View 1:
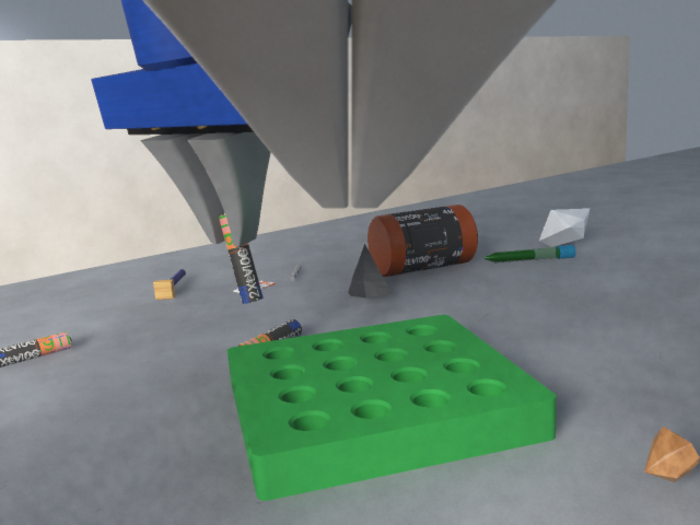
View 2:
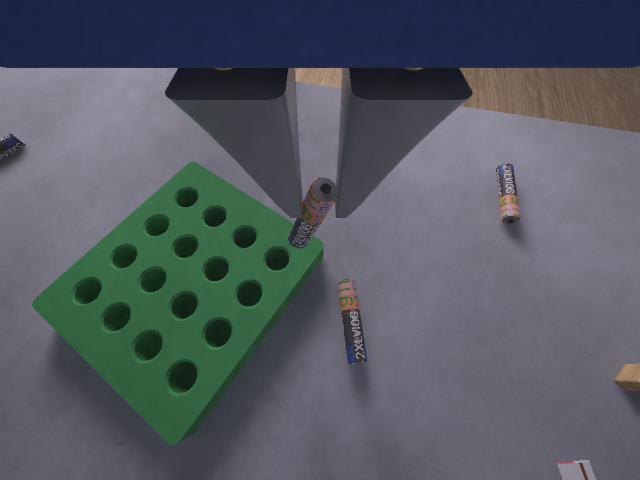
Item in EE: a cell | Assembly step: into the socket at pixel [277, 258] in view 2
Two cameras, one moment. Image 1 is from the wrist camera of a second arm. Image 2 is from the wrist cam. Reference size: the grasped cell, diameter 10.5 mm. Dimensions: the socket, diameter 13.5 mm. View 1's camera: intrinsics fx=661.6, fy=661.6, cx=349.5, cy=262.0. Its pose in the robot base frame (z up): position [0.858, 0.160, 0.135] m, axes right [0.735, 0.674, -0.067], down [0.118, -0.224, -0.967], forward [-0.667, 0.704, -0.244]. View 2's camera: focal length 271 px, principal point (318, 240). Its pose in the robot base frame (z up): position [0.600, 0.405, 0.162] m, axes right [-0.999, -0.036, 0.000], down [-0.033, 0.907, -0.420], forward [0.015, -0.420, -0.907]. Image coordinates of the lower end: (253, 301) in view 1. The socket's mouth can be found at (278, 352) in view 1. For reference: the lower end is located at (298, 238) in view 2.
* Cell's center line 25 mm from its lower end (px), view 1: (239, 251)
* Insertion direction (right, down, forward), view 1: [0.07, 0.97, 0.24]
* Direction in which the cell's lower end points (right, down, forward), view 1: [0.26, 0.97, 0.04]
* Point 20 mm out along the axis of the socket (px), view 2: (271, 244)
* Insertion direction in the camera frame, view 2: [0.00, 0.42, 0.91]
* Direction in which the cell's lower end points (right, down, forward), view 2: [-0.27, 0.38, 0.88]
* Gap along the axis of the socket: 24.2 mm
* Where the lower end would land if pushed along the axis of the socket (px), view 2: (301, 256)
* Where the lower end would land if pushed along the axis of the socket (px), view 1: (258, 348)

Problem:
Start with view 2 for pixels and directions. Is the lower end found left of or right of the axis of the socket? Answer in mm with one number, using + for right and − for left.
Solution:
13.5

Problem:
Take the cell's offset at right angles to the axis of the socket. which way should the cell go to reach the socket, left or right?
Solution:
left

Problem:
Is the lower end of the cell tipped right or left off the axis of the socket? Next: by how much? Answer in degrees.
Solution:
Left, 15°

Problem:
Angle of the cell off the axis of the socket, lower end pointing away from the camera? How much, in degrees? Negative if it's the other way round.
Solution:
6

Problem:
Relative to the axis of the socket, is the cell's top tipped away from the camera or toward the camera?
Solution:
Toward
